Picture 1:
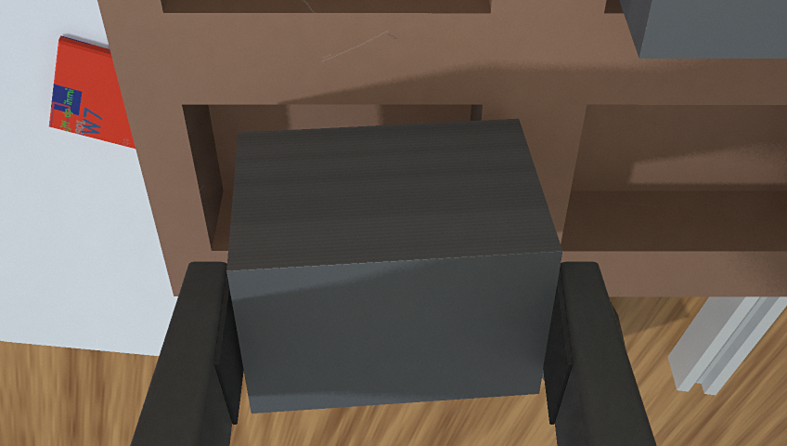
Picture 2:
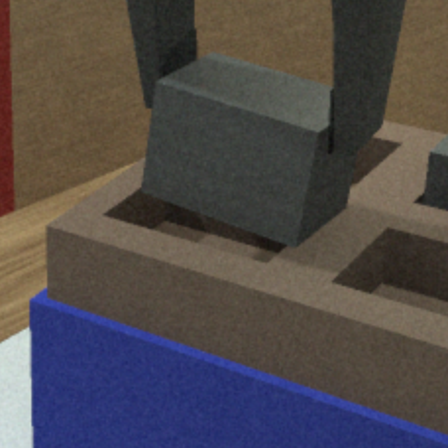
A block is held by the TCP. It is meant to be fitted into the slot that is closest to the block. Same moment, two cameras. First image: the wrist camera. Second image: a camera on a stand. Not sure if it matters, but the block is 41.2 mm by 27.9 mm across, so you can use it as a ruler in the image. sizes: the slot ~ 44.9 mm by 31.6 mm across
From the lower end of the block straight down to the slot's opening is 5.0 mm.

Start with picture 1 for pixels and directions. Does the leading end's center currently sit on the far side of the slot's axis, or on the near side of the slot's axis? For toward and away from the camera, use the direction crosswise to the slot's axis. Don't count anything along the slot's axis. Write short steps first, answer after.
Picture 1: leading end at (380, 199), slot at (336, 183)
Picture 2: leading end at (243, 200), slot at (213, 213)
Let g be the gap along the axis, d the offset away from picture 1's camera, and s the offset to the right in picture 1
s ≈ 7.1 mm
In picture 1 it looks 2.0 mm out along the axis: 0.67 g + 0.74 d - 0.03 s = 2.0
In picture 2 it looks 3.5 mm out along the axis: 0.89 g - 0.39 d - 0.23 s = 3.5
Solving: g = 5.1 mm, d = -1.6 mm
Final answer: near side

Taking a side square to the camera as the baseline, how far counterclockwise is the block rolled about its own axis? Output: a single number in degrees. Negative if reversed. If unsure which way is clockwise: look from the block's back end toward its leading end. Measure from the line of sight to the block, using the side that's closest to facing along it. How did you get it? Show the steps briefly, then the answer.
Across its leading end, its midline runs from (248, 206) to (511, 192)
Square to the camera, that would run from (249, 214) to (511, 184)
So it's rolled about 4° clockwise
Final answer: -4

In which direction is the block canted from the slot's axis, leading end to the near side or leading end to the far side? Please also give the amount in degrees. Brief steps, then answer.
Leading end at (380, 199)
20 mm back along its center line: (391, 289)
If it were straight, that would be at (379, 296)
The difference has a component of 6.3 px to the near side
At about 4.71 px/mm, that's 6.3 / 4.71 = 1.3 mm
Its back end leans asin(1.3 / 20) = 4° that way, so its leading end points to the far side
Final answer: 4° to the far side
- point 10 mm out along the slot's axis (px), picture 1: (333, 227)
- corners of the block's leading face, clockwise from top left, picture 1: (237, 132), (518, 118), (504, 256), (257, 271)
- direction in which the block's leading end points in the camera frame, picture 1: [-0.08, -0.65, 0.75]
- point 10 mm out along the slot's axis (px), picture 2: (215, 176)
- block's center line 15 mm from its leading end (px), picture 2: (252, 143)
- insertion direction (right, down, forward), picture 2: [0.06, 0.88, 0.46]
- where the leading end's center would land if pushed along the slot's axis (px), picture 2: (241, 218)
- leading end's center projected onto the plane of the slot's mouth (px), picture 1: (381, 177)
